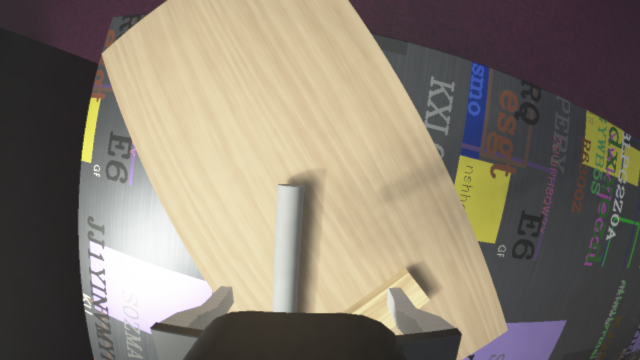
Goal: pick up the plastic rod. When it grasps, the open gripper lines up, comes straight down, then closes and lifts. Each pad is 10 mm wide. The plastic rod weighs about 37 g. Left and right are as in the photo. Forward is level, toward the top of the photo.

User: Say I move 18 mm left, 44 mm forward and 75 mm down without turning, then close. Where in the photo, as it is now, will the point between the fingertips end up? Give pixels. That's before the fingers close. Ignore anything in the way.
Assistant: (290, 198)

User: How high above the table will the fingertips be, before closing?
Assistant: 9 mm

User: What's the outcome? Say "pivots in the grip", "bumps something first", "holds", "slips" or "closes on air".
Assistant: holds

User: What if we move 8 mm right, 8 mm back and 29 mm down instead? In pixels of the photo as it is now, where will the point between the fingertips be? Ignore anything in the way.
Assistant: (323, 288)

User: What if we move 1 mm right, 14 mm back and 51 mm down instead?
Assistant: (315, 282)

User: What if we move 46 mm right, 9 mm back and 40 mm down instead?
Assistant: (381, 282)

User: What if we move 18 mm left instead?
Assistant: (276, 296)

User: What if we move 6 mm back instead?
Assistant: (308, 308)

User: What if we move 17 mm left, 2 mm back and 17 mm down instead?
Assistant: (282, 288)

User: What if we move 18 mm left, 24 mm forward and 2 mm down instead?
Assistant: (274, 254)

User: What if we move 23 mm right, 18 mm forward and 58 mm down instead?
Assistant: (346, 238)
